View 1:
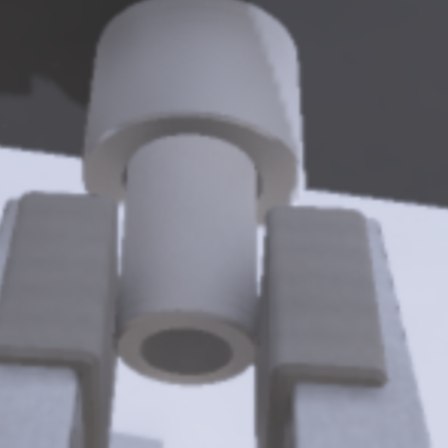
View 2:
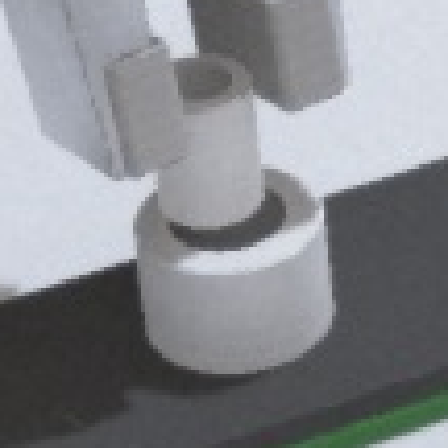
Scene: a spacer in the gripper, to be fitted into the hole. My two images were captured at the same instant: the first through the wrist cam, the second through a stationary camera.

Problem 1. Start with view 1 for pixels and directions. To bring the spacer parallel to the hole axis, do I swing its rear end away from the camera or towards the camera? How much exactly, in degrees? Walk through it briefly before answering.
If it were straight, the spacer would be seen about 57° from end-on
It's seen about 57° from end-on
Its rear end leans 57 - 57 = 0°
Answer: 0 degrees

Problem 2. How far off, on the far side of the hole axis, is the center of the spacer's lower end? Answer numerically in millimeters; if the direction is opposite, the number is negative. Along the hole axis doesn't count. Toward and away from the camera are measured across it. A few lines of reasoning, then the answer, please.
View 1: leading end at (191, 173), hole at (192, 183)
View 2: leading end at (211, 197), hole at (227, 216)
Let g be the gap along the axis, d the offset away from view 1's camera, and s the offset to the right in view 1
s ≈ -0.1 mm
In view 1 it looks -1.0 mm out along the axis: 0.84 g + 0.54 d = -1.0
In view 2 it looks 2.7 mm out along the axis: 0.82 g - 0.51 d + 0.26 s = 2.7
Solving: g = 1.1 mm, d = -3.6 mm
Answer: -3.6
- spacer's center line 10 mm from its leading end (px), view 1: (188, 267)
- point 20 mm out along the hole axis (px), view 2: (211, 87)
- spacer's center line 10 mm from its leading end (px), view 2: (204, 133)
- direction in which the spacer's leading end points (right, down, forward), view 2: [0.11, 0.81, 0.58]
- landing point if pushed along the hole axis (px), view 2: (212, 204)
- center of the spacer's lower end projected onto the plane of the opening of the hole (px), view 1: (191, 164)

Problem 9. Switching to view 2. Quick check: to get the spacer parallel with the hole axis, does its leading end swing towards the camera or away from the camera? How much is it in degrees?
0 degrees
